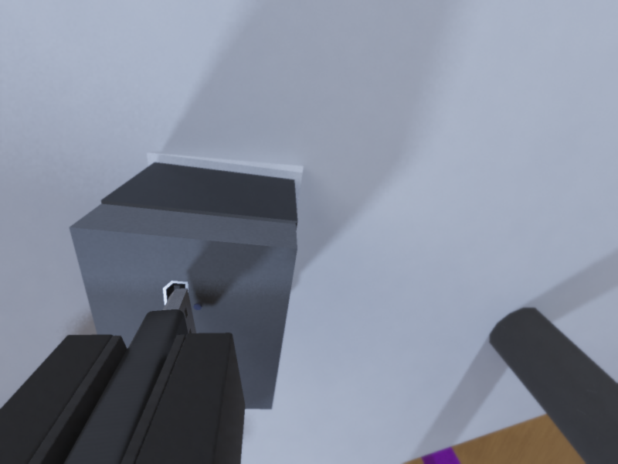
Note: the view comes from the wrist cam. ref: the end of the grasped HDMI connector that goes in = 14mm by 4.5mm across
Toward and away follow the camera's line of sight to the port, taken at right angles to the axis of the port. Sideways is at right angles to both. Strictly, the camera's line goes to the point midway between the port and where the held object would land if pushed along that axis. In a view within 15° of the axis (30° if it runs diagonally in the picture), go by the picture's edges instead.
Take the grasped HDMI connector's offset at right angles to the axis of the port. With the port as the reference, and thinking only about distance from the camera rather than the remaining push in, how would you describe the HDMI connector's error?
Closer to the camera than the target
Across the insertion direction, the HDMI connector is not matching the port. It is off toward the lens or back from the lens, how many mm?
Toward the lens, 2 mm.
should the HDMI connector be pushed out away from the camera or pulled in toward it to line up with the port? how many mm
pushed out away from the camera, 2 mm
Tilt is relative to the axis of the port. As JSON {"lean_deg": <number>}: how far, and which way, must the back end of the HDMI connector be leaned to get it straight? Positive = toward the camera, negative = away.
{"lean_deg": -6}
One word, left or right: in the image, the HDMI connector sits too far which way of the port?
right
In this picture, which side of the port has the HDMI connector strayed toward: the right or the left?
It has strayed toward the right.
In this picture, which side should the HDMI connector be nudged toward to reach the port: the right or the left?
It should be nudged toward the left.
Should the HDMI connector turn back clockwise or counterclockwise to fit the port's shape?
clockwise
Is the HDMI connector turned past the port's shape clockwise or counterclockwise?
counterclockwise
